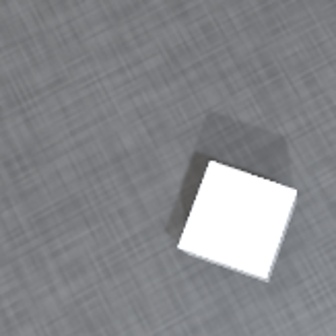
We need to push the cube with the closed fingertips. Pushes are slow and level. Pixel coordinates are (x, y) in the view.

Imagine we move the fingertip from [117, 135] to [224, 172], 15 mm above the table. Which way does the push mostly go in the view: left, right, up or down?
right

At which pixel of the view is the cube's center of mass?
[240, 224]

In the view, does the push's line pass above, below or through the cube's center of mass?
Above it

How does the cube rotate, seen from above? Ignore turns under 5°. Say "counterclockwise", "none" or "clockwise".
clockwise
